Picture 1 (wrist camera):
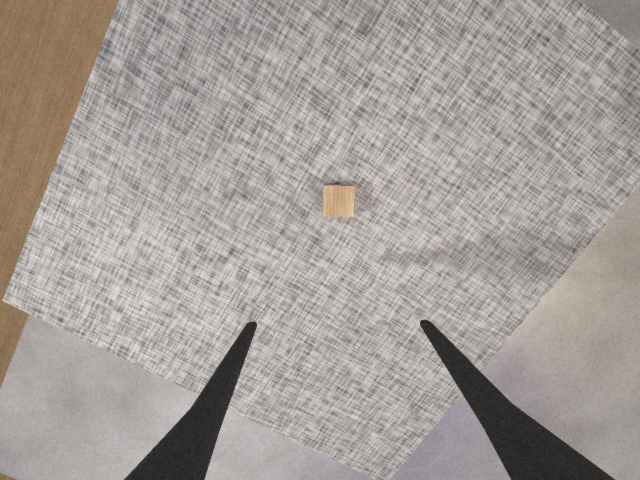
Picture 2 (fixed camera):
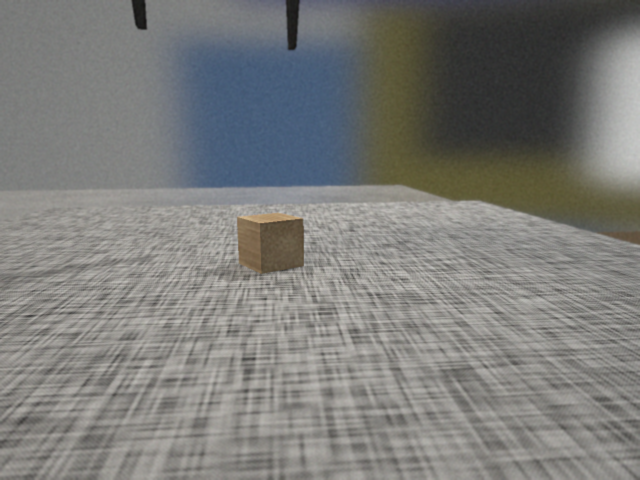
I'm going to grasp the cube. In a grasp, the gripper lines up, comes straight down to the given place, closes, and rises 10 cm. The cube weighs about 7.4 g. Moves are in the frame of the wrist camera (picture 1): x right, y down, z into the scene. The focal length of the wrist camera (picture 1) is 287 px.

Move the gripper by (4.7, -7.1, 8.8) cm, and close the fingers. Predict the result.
A finger hits the cube on the way in.

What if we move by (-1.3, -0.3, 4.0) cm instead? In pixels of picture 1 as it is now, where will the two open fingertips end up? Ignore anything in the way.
(250, 301) and (377, 300)

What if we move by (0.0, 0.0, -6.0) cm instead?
(211, 385) and (491, 382)

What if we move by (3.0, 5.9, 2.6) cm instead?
(317, 411) and (454, 410)

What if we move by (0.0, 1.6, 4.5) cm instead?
(272, 328) and (395, 326)

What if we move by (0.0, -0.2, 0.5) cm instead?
(259, 317) and (416, 315)

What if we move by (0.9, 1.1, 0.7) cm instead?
(276, 341) and (431, 339)

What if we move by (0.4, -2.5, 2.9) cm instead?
(274, 268) and (409, 267)

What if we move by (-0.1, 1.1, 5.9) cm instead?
(274, 315) and (389, 314)
